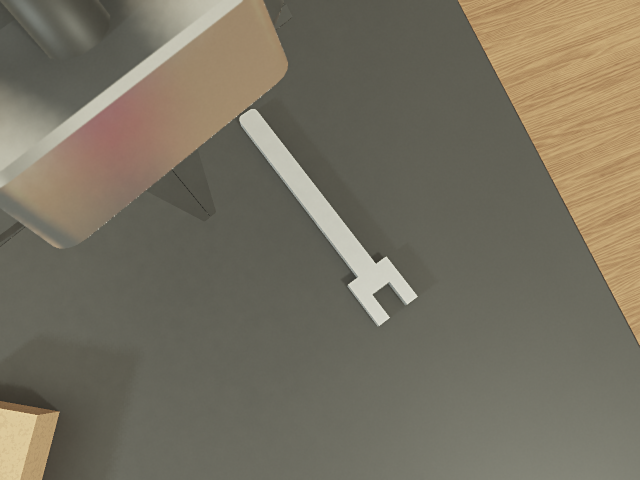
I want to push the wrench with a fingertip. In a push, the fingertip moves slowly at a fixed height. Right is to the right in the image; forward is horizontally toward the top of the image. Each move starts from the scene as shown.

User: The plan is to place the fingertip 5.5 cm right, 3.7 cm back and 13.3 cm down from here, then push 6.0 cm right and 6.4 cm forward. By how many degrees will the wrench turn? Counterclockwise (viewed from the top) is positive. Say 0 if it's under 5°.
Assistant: 39

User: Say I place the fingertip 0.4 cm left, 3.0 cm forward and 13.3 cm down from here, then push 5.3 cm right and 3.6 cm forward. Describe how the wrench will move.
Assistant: It slides, and turns clockwise by about 20° (seen from above).

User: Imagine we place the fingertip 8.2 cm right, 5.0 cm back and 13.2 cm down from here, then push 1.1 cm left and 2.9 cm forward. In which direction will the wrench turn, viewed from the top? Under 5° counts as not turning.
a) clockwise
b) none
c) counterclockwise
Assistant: b

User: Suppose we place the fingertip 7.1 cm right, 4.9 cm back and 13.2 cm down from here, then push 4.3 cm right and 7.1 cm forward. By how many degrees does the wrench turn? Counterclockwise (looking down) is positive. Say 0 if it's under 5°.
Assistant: 36

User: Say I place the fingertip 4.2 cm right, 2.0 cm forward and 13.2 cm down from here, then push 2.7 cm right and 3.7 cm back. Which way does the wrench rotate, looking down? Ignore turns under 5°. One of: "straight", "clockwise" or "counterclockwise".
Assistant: straight

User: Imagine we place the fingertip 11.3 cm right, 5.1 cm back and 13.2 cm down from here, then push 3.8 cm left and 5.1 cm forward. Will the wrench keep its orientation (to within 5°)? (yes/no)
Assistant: yes

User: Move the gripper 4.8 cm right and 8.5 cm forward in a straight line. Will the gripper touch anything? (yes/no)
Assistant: no

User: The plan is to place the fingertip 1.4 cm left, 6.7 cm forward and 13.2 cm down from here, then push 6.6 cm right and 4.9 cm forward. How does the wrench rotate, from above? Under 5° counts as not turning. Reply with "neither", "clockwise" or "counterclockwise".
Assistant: clockwise

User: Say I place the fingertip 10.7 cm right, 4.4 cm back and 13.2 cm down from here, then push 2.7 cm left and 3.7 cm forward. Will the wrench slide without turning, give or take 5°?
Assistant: Yes.

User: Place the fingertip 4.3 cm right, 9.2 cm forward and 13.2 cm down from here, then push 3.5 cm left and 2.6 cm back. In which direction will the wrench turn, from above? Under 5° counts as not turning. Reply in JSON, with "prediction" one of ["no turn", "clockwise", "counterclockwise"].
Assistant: {"prediction": "counterclockwise"}

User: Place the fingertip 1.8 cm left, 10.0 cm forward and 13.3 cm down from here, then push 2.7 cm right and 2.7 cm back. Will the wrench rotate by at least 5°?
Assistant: No.

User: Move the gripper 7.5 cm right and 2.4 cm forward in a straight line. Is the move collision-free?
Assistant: Yes.

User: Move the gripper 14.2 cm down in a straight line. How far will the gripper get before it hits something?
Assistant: About 13.6 cm

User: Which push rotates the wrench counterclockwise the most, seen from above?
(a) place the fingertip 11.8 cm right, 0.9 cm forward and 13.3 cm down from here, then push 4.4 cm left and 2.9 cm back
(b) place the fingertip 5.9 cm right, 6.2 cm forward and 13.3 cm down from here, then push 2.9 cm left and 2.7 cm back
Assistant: (b)
